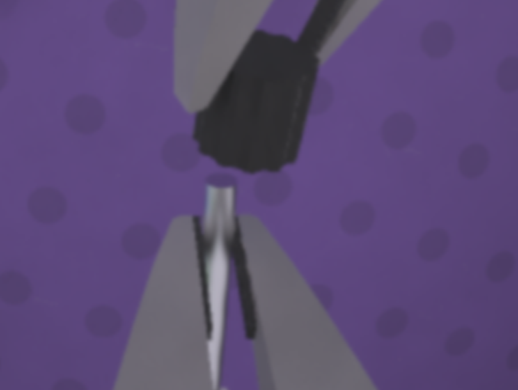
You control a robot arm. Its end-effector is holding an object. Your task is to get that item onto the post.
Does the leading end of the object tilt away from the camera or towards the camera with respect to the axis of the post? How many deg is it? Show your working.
Leading end at (246, 142)
10 mm back along its center line: (255, 98)
If it were straight, that would be at (249, 94)
The difference has a component of 2.4 px towards the camera
At about 1.96 px/mm, that's 2.4 / 1.96 = 1.2 mm
Its tail end leans asin(1.2 / 10) = 7° that way, so its leading end points away from the camera
So: 7 deg away

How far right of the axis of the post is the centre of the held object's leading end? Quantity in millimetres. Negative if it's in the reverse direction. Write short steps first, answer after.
Leading end at (246, 142), post at (221, 180)
Gap along the axis ≈ 10.2 mm
Pushed straight on, it lands at (243, 188)
Its miss has a component of 22.3 px right
Scale that way ≈ 4.94 px/mm
Offset = 22.3 / 4.94 = 4.5 mm
So: 4.5

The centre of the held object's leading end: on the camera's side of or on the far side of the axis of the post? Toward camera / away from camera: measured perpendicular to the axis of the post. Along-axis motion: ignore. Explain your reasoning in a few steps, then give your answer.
Leading end at (246, 142), post at (221, 180)
Gap along the axis ≈ 10.2 mm
Pushed straight on, it lands at (243, 188)
Its miss has a component of 6.3 px towards the camera
Scale that way ≈ 2.36 px/mm
Offset = 6.3 / 2.36 = 2.7 mm
So: camera's side

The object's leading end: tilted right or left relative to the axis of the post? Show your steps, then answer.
Leading end at (246, 142)
10 mm back along its center line: (255, 98)
If it were straight, that would be at (249, 94)
The difference has a component of 6.0 px right
At about 5.27 px/mm, that's 6.0 / 5.27 = 1.1 mm
Its tail end leans asin(1.1 / 10) = 6° that way, so its leading end points left
So: left
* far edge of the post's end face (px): (222, 172)
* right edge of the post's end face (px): (237, 181)
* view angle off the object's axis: 58 deg
